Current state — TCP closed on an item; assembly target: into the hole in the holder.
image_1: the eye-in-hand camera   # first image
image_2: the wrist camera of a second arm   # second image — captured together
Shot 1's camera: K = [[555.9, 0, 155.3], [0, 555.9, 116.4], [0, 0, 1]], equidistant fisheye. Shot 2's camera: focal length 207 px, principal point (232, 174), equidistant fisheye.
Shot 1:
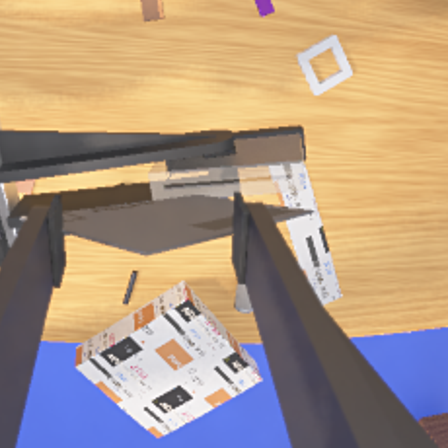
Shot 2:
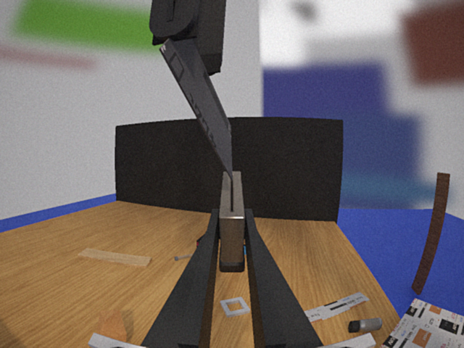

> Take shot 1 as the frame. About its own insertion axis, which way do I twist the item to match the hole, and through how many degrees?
Counterclockwise, through 3 degrees.
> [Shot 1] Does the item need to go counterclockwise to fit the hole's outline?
Yes
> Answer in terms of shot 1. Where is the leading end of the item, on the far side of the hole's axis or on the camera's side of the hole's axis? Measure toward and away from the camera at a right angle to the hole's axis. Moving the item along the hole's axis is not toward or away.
Camera's side
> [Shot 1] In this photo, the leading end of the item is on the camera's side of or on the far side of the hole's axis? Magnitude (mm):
4.6 mm to the camera's side
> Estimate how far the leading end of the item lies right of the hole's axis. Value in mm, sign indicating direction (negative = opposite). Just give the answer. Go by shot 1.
+12.3
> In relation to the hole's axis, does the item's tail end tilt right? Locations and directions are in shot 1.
No
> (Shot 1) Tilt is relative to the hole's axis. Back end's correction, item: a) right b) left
a
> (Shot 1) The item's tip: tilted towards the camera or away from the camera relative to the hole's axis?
Away
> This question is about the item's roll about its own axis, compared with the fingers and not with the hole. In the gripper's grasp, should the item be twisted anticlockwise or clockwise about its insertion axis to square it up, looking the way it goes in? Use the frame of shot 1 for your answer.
Anticlockwise
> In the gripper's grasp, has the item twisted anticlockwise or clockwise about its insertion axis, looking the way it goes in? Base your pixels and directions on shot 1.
Clockwise
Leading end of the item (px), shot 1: (252, 203)
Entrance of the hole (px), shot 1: (225, 182)
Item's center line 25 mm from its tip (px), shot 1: (212, 210)
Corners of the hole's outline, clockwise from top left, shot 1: (166, 185), (286, 175), (287, 178), (166, 188)
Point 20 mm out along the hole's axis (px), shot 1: (220, 202)
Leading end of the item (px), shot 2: (231, 149)
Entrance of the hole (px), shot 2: (231, 189)
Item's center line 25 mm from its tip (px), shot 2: (218, 123)
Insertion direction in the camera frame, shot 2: [0.00, 0.92, 0.39]
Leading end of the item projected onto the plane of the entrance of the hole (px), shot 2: (231, 181)
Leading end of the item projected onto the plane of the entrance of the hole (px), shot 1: (255, 178)
